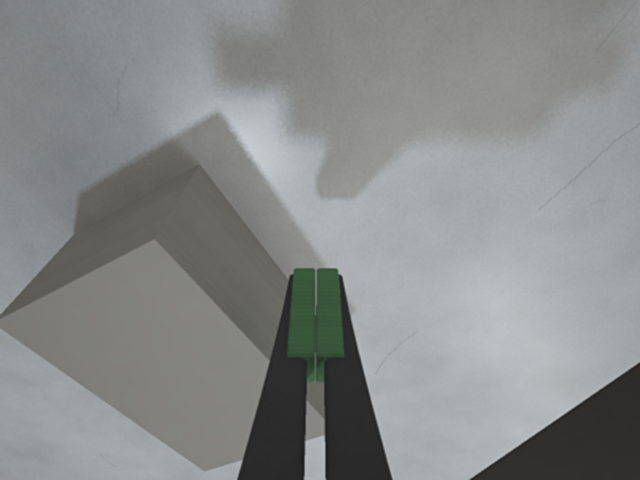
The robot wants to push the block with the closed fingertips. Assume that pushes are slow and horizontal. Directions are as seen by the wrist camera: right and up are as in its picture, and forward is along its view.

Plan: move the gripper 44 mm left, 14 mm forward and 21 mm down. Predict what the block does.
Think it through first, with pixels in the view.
The push goes from [316, 280] to [183, 341].
In the view, it goes mostly left.
The center of mass is at [202, 331]. Projected to the push's height, it's at [194, 357].
The push's line passes above the center of mass.
Pushing left, above the center of mass, turns it counterclockwise.
Answer: It slides, and turns counterclockwise by about 20° (seen from above).
